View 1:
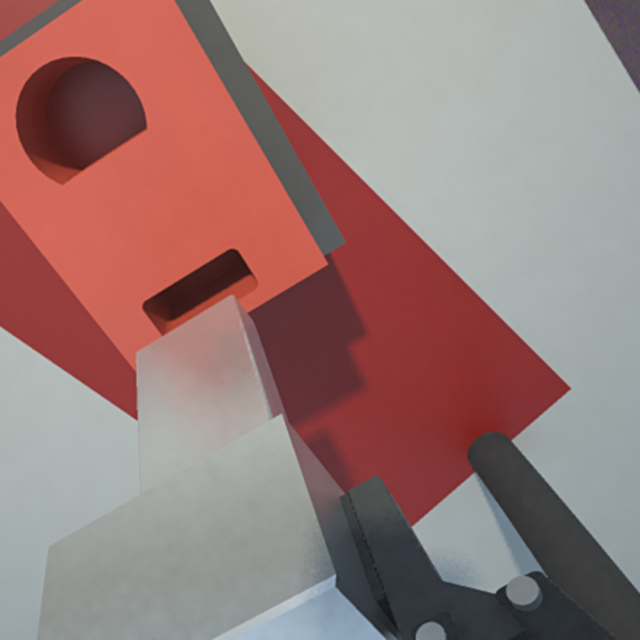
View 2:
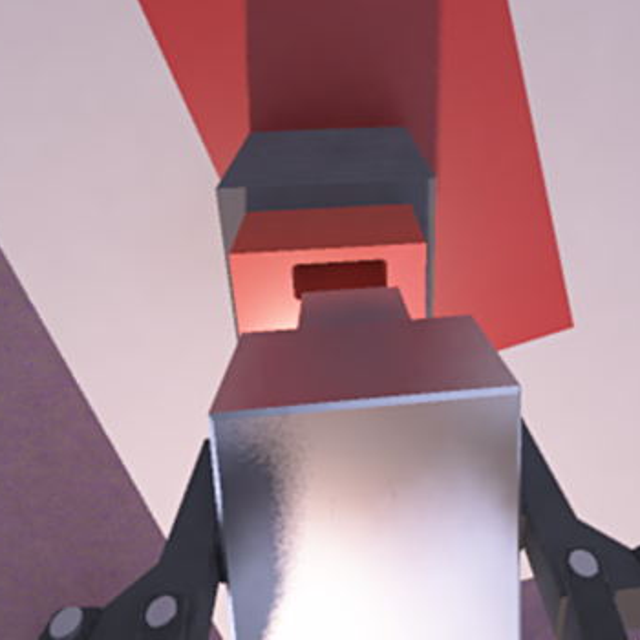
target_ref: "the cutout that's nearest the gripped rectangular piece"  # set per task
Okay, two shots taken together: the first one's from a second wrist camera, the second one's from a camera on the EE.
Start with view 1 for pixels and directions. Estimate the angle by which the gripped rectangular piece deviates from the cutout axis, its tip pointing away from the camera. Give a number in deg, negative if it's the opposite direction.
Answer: -10
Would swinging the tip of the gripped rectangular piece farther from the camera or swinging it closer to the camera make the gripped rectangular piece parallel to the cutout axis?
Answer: Farther
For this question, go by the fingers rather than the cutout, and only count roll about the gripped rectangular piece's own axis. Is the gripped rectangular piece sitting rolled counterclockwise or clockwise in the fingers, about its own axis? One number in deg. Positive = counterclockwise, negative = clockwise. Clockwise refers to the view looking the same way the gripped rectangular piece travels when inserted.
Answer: 0
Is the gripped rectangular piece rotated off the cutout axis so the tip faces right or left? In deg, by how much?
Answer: Left, 6 degrees
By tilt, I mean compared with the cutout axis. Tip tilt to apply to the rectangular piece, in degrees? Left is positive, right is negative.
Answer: -6°
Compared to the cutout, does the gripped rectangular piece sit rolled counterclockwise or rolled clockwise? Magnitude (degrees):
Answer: 0 degrees
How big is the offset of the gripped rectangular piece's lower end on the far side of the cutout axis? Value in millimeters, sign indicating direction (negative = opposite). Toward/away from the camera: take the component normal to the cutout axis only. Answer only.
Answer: +6
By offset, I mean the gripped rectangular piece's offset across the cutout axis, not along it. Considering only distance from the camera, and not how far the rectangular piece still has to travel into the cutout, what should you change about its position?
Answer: Move it closer to the camera
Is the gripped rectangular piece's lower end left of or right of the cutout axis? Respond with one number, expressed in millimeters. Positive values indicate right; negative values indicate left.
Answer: -2
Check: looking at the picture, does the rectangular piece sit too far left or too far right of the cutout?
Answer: Too far left
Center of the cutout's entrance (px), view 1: (200, 295)
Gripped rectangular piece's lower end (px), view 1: (195, 338)
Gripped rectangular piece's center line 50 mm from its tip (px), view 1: (213, 436)
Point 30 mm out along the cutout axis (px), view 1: (200, 324)
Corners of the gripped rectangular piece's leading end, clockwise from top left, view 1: (134, 353), (233, 293), (255, 324), (160, 381)
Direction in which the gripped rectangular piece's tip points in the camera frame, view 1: [-0.19, -0.51, 0.84]
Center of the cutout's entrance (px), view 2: (340, 280)
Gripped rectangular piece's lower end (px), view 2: (351, 307)
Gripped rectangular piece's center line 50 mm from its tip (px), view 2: (357, 362)
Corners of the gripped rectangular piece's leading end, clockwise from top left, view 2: (301, 293), (399, 286), (400, 321), (304, 329)
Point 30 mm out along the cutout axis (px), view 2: (341, 315)
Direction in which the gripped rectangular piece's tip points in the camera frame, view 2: [-0.10, -0.16, 0.98]
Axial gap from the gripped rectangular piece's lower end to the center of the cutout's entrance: 30 mm
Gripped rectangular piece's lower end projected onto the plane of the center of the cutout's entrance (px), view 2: (349, 272)
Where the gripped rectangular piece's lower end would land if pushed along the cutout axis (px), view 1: (196, 308)
